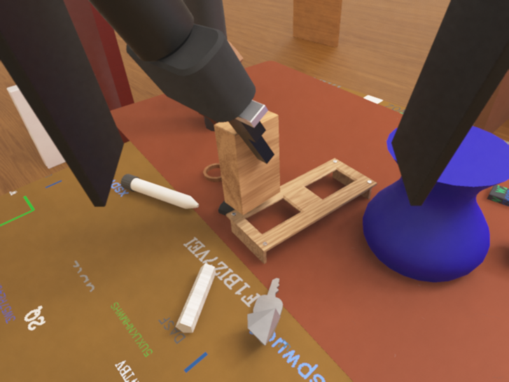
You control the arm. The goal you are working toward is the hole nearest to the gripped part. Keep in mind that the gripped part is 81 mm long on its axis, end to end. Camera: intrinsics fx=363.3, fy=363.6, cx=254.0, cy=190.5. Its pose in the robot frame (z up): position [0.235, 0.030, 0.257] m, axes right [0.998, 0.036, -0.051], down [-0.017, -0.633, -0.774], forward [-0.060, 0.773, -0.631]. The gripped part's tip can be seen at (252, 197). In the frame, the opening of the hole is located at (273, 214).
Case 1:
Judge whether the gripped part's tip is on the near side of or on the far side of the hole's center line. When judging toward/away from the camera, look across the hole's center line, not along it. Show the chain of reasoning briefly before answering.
Bottom at (252, 197), hole at (273, 214)
Gap along the axis ≈ 14.6 mm
Pushed straight in, it lands at (253, 209)
Its miss has a component of 5.8 px to the far side
Scale that way ≈ 0.71 px/mm
Offset = 5.8 / 0.71 = 8.2 mm
So: Far side
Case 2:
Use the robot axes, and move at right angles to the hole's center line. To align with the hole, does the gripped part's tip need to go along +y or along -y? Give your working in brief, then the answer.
Move right ≈ 18.2 mm, along [1.00, 0.05, 0.00]
Move to the far side ≈ -8.1 mm, along [-0.05, 1.00, 0.00]
y: 18.2 × 0.05 + -8.1 × 1.0 = -7.2 mm
So: -y
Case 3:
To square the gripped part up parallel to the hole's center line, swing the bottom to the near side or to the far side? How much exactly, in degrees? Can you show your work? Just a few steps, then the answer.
If it were straight, the gripped part would be seen about 50° from end-on
It's seen about 52° from end-on
Its top leans 52 - 50 = 2° to the far side, so its bottom points to the near side
So: Far side, 2°
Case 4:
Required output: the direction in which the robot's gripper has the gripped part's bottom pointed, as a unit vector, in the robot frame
[0.01, -0.03, -1.00]
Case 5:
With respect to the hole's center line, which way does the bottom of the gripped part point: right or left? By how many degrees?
Right, 1°
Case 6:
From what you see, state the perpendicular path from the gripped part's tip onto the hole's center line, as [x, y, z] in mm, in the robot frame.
[18.6, -7.2, 0.0]
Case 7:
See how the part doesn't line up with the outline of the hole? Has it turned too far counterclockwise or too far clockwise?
counterclockwise
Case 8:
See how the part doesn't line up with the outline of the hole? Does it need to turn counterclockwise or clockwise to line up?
clockwise
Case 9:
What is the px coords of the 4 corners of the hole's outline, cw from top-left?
(244, 217), (282, 196), (301, 210), (261, 233)
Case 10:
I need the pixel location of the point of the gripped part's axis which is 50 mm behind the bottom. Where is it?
(249, 152)
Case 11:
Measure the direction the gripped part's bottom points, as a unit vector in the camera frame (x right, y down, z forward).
[0.06, 0.79, 0.61]
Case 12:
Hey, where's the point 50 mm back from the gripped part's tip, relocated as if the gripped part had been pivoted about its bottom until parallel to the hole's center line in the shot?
(249, 152)
